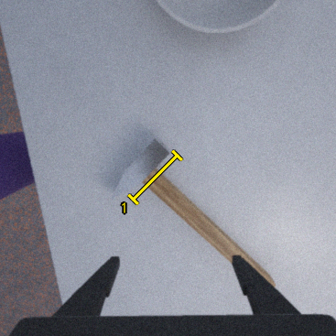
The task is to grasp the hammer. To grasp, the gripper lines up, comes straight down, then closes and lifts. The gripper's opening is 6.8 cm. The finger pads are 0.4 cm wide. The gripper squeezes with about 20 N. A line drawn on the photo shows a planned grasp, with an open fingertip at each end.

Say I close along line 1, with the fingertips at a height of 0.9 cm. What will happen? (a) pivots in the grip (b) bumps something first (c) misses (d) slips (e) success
e
